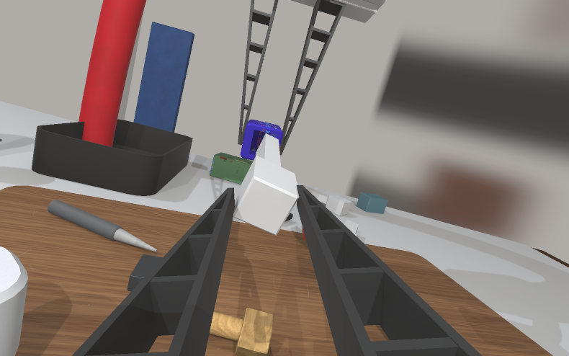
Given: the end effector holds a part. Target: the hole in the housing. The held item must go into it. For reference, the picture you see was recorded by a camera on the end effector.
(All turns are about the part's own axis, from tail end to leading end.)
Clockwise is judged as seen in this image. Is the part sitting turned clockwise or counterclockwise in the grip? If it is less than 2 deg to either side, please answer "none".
Clockwise
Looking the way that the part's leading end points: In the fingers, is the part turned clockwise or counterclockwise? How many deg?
Clockwise, 28 deg
